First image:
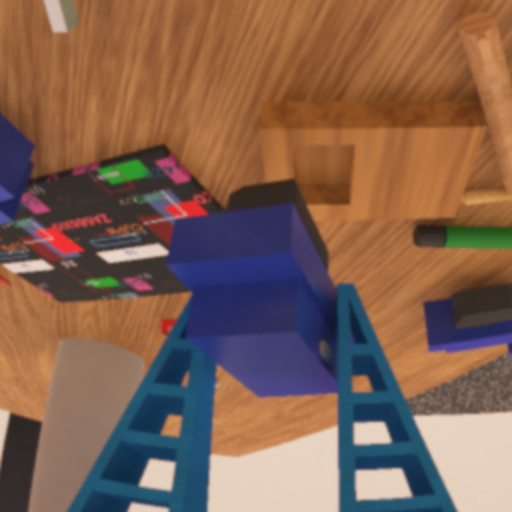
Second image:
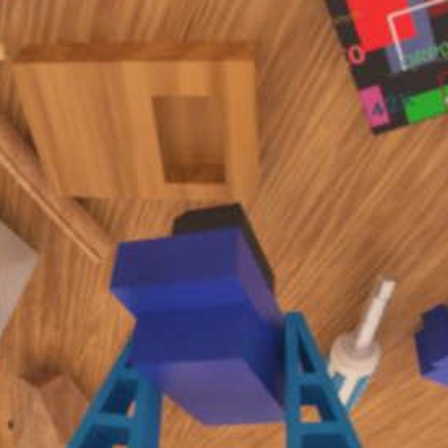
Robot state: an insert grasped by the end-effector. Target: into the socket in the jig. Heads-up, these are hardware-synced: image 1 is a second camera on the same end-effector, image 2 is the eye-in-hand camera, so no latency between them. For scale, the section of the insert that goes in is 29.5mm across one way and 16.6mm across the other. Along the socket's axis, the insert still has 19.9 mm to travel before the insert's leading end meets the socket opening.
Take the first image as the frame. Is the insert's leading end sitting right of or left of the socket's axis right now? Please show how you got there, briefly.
Leading end at (282, 209), socket at (323, 177)
Gap along the axis ≈ 19.9 mm
Pushed straight in, it lands at (285, 149)
Its miss has a component of 38.4 px left
Scale that way ≈ 3.47 px/mm
Offset = 38.4 / 3.47 = 11.1 mm
So: left
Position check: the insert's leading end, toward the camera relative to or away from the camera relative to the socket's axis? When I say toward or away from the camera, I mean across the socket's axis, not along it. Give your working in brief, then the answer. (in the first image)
The first image: leading end at (282, 209), socket at (323, 177)
The second image: leading end at (228, 234), socket at (190, 142)
Let g be the gap along the axis, d the offset away from the first image's camera, and s the offset to the right in the first image
s ≈ -11.1 mm
In the first image it looks 8.2 mm out along the axis: 0.81 g + 0.59 d + 0.03 s = 8.2
In the second image it looks 20.9 mm out along the axis: 0.65 g - 0.74 d + 0.15 s = 20.9
Solving: g = 20.0 mm, d = -13.0 mm
So: toward
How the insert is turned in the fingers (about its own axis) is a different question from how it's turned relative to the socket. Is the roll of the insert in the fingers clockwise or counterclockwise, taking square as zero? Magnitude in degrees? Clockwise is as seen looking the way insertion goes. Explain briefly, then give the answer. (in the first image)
Across its leading end, its midline runs from (259, 212) to (306, 205)
Square in the fingers, that would run from (257, 208) to (307, 209)
So it's rolled about 15° counterclockwise
So: 15° counterclockwise
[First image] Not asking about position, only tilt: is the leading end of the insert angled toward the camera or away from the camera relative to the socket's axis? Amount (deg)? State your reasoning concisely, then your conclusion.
If it were straight, the insert would be seen about 57° from end-on
It's seen about 54° from end-on
Its tail end leans 57 - 54 = 3° toward the camera, so its leading end points away from the camera
So: 3° away
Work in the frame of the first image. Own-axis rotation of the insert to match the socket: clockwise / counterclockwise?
clockwise
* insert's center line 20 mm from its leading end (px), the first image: (278, 277)
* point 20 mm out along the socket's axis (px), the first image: (324, 235)
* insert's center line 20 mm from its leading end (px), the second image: (224, 303)
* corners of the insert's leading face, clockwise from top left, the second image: (188, 210), (239, 202), (264, 255), (218, 261)
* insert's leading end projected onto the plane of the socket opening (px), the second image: (232, 179)
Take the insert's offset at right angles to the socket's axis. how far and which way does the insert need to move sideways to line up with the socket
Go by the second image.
12.6 mm left
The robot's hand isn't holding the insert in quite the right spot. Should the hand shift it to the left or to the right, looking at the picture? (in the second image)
It should shift it to the left.
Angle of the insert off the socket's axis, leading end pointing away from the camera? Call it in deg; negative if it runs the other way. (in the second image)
-4
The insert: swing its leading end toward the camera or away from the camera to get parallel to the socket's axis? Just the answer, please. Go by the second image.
away
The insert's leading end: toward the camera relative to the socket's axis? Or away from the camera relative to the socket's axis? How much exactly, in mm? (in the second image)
11.3 mm away
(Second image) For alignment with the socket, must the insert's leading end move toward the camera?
yes
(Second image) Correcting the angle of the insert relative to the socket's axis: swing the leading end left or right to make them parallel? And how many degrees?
1° right
